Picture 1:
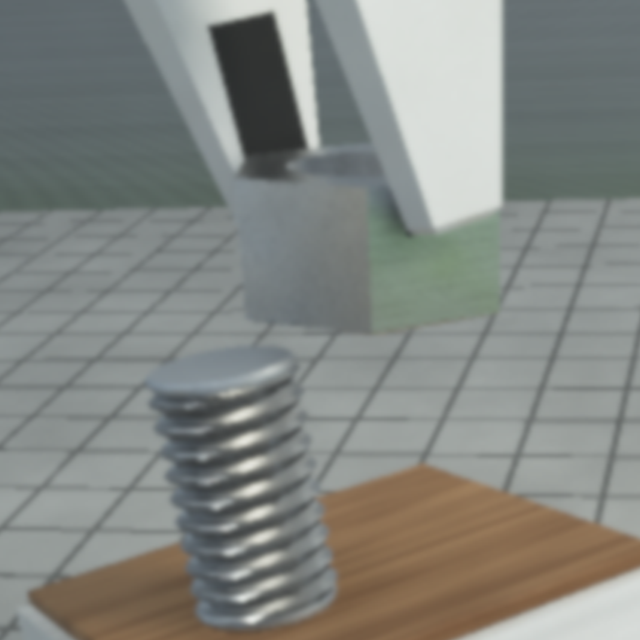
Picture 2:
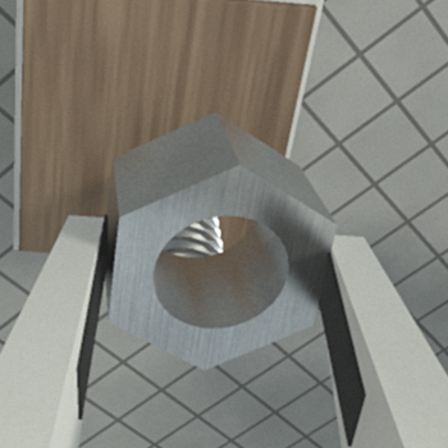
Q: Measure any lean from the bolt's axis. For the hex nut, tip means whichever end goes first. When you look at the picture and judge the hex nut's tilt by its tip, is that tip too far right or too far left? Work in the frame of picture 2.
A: The tip is too far left.
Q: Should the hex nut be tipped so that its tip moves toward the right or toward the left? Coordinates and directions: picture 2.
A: Its tip should move toward the right.
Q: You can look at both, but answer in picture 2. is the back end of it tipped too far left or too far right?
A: right
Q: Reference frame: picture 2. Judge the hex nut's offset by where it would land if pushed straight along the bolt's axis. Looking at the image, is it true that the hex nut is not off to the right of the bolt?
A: No
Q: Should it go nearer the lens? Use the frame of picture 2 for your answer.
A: No
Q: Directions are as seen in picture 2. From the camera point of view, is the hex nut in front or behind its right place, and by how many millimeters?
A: In front, 26.7 mm
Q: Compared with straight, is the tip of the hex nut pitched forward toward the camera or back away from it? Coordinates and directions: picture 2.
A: The tip is pitched back away from the camera.
